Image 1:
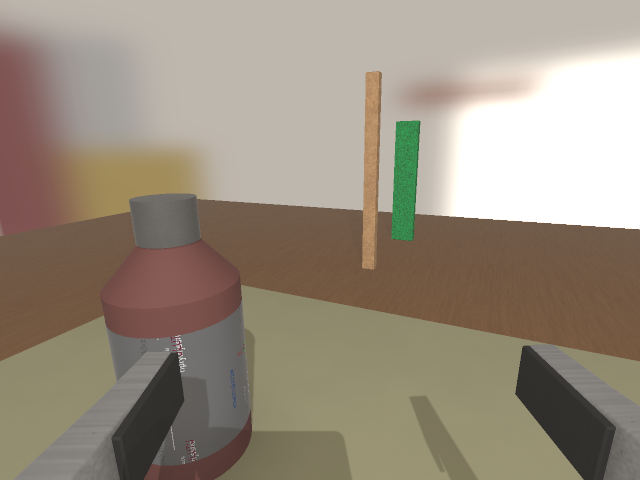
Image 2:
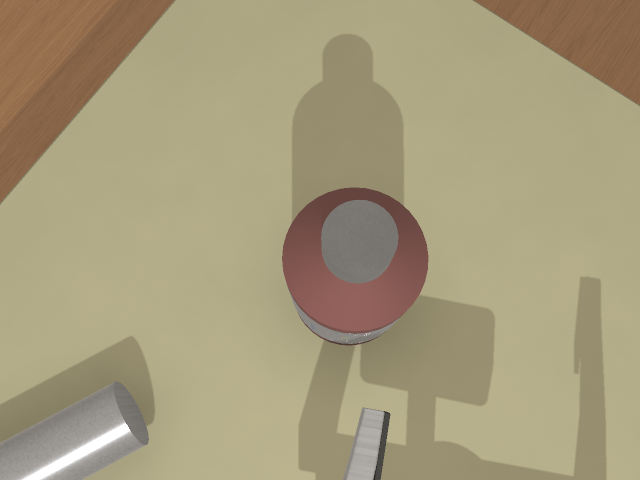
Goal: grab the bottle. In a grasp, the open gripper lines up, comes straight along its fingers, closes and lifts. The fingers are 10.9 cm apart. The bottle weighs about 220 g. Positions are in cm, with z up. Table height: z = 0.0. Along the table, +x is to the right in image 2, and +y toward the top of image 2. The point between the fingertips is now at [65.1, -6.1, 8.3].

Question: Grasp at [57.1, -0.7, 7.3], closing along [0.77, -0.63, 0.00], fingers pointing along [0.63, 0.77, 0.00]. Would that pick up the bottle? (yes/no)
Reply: no
